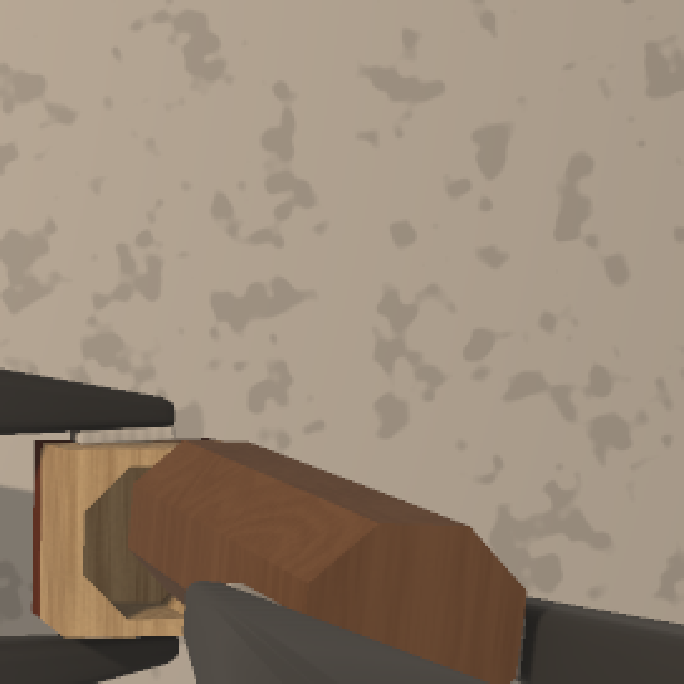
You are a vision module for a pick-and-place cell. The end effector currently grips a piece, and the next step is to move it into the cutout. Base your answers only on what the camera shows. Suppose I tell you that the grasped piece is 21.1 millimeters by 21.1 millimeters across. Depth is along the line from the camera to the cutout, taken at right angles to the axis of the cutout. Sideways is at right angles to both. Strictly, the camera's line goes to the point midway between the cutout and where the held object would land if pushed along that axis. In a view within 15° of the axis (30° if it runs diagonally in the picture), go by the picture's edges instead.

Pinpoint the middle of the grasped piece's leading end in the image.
(209, 518)
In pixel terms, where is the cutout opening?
(160, 543)
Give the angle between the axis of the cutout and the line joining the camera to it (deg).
17
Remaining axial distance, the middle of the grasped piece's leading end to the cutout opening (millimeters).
23.6 mm
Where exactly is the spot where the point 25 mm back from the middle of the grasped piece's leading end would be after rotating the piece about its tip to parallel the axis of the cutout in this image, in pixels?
(274, 541)
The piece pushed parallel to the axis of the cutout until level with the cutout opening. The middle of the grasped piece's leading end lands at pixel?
(159, 501)
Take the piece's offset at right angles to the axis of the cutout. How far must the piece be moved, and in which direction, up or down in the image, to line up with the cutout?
5.6 mm down
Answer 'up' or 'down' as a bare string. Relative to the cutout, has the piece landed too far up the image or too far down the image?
up
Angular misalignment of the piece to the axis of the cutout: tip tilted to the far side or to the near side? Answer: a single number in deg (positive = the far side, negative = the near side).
-1
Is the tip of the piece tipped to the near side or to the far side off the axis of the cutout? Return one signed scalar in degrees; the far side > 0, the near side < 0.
-1
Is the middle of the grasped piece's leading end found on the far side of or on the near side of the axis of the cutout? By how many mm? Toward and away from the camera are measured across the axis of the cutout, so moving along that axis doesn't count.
2.6 mm to the near side
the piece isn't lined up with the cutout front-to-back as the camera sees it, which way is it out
forward, toward the camera
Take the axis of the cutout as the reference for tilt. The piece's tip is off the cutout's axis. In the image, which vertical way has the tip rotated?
Up
